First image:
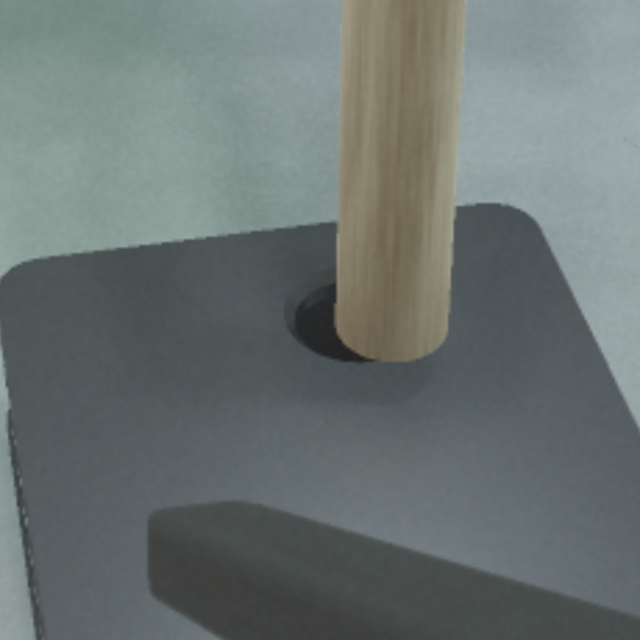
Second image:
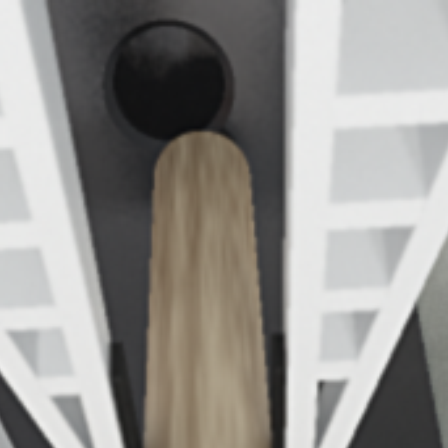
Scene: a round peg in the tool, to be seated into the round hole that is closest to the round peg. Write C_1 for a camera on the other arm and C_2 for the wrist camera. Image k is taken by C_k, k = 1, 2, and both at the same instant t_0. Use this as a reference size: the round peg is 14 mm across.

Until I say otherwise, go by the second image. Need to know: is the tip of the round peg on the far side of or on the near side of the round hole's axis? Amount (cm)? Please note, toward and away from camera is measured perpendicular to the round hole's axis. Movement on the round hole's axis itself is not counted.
far side, 0.99 cm
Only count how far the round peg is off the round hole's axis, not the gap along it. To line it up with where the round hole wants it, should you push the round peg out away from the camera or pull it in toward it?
Pull in
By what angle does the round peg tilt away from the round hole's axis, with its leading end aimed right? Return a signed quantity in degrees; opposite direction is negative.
0
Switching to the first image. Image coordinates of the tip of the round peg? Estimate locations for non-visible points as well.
[391, 324]
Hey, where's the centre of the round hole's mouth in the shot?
[356, 313]
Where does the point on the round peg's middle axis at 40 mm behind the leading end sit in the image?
[401, 59]
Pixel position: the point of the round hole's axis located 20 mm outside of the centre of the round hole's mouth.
[360, 191]
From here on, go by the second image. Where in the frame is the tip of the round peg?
[202, 178]
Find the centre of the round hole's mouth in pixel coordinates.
[168, 89]
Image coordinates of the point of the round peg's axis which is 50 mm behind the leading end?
[206, 373]
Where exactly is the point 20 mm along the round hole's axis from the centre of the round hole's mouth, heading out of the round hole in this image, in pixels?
[167, 150]
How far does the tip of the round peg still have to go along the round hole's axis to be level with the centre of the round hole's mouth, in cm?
0.71 cm
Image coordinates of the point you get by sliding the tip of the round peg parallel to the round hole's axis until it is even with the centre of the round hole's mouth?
[201, 157]
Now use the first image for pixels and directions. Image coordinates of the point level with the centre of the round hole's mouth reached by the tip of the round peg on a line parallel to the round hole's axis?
[389, 366]
